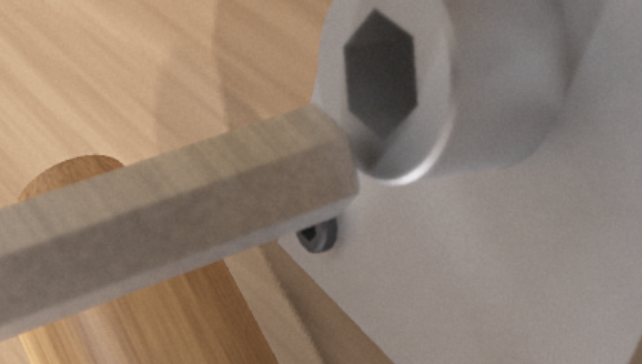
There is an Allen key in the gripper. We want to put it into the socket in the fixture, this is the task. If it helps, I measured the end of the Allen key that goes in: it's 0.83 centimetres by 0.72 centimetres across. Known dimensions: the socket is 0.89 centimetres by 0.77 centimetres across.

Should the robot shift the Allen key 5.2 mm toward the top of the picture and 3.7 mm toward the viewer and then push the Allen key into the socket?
No. Tilt the Allen key's tail end 10.0 deg toward the top of the picture and 6.9 deg toward the viewer, pivoting on its tip. Roll it 3.9 deg anticlockwise, as seen from its tail end. Then make that move, and slide it straight in.

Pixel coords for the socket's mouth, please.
[379, 75]

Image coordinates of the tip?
[332, 158]

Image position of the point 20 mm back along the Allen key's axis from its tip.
[75, 249]

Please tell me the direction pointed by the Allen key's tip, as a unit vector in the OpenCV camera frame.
[0.88, -0.35, 0.32]

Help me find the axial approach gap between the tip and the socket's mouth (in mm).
2.0 mm

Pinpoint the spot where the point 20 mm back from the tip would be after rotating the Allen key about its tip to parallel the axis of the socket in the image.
[75, 196]

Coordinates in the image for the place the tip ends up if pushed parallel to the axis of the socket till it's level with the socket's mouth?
[355, 154]
